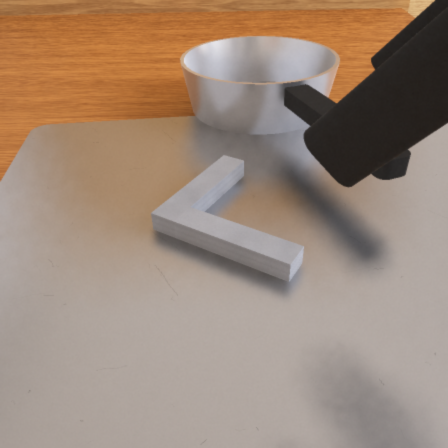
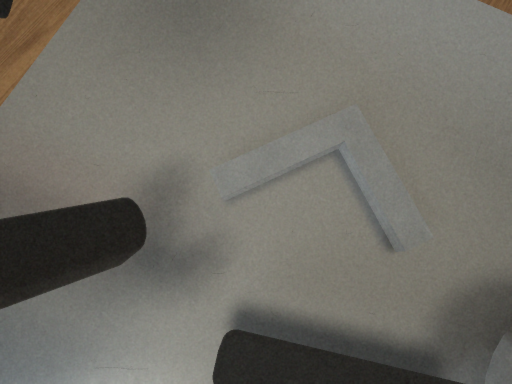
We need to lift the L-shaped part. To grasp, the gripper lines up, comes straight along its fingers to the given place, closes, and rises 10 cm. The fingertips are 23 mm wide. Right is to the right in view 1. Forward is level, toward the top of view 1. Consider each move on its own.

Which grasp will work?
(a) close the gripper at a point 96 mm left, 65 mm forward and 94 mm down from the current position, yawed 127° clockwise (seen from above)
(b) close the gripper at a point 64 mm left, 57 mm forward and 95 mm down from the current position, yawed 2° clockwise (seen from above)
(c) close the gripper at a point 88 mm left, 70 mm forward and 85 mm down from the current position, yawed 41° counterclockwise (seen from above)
(b)

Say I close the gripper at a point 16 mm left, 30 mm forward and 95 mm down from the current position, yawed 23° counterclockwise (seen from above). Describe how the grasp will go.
It slips out of the fingers as they lift.

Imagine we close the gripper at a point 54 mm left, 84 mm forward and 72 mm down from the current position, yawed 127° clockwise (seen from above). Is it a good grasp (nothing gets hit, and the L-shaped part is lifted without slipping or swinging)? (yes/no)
no

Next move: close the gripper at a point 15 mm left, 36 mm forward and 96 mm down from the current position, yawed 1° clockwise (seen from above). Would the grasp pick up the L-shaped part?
Yes

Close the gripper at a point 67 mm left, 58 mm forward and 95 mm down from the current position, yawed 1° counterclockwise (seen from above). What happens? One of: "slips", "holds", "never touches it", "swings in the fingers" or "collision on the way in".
holds

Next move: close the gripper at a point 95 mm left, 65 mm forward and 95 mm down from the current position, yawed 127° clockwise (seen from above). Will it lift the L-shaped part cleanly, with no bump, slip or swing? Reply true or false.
false

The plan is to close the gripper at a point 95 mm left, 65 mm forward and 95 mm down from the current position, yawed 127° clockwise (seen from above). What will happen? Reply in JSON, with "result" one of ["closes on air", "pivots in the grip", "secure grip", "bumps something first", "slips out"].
{"result": "slips out"}

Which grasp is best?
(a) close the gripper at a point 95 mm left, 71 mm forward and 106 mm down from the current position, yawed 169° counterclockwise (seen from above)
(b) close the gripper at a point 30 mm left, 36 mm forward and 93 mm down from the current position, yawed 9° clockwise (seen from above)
(b)

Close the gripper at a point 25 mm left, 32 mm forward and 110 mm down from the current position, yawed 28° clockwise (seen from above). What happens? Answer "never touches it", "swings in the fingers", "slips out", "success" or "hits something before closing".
hits something before closing
